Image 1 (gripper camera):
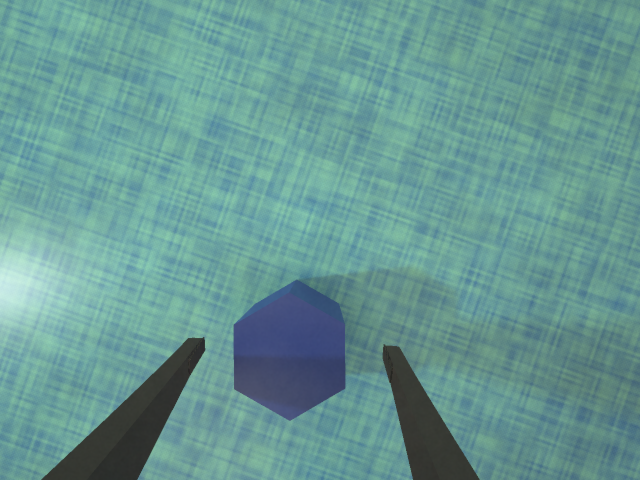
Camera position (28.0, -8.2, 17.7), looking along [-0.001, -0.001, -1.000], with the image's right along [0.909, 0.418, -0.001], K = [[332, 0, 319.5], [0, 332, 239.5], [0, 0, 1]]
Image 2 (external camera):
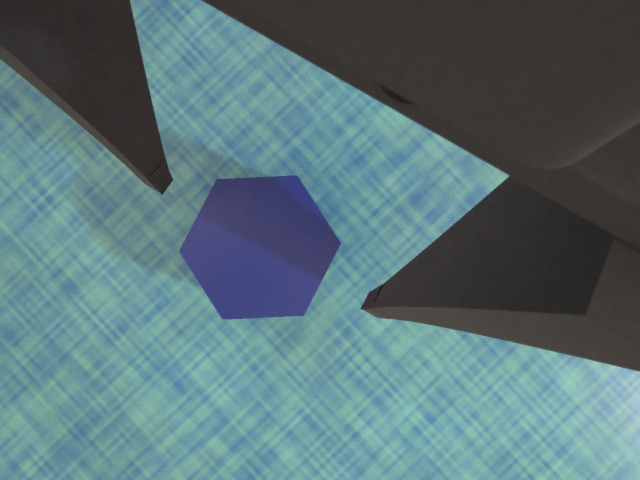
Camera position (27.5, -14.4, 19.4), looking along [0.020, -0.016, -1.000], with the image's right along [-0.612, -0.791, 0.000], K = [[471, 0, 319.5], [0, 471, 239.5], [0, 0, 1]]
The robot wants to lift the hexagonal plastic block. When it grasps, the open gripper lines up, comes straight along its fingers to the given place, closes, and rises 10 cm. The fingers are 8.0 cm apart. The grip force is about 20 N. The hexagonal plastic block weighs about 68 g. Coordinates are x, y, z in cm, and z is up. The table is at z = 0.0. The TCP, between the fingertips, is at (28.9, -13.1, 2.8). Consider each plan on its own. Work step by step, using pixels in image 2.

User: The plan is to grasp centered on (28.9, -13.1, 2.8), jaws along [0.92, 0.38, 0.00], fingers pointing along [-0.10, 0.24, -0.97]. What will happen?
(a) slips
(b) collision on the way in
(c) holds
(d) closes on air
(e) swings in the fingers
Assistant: Open fingertips: (168, 187) and (364, 300)
Their height above the table: 2.8 cm
Way in: clear.
The fingers overlap it by 1.7 cm from their tips.
Width at the pads: 4.4 cm
Once gripped, the pads press on it head-on.
Weight: about 68 g
Center of mass: (267, 247)
The pads can hold that.
Answer: c

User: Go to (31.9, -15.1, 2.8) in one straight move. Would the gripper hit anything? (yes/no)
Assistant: Path of the gripper's tip: (266, 243) to (258, 141)
Height above the table: 2.8 cm to 2.8 cm
Nothing is in the way.
Answer: no
